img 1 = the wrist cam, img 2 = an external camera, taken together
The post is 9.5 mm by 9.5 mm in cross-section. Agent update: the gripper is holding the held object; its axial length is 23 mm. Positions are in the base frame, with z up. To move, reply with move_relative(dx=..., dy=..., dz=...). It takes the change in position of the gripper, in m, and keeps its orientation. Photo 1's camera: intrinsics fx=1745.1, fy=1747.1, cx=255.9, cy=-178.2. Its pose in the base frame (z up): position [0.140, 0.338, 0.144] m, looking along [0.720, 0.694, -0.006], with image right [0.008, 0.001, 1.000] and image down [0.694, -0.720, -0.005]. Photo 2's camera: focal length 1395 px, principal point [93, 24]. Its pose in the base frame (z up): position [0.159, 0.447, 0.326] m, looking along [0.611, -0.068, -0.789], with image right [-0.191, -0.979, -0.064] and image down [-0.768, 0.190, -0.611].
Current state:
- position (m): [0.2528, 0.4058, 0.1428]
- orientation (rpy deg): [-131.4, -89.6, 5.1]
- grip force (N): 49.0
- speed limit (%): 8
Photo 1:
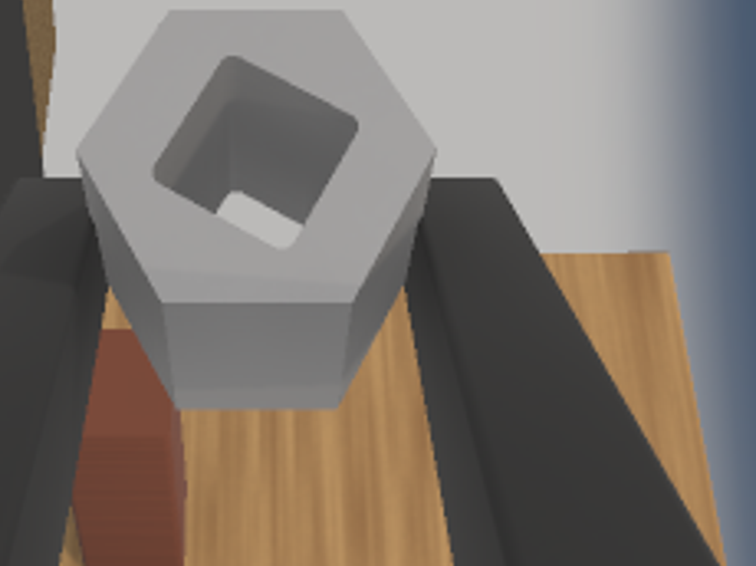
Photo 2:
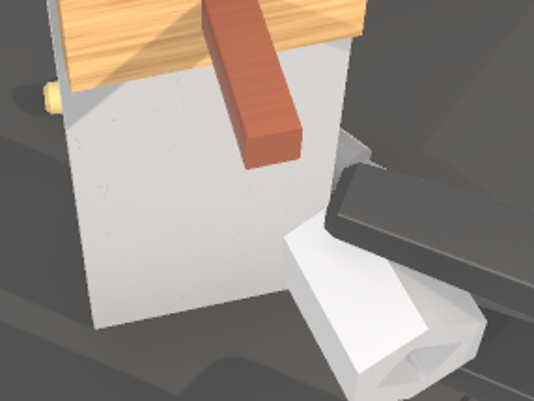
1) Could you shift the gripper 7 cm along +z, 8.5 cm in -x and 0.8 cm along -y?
move_relative(dx=-0.0850, dy=-0.0080, dz=0.0700)
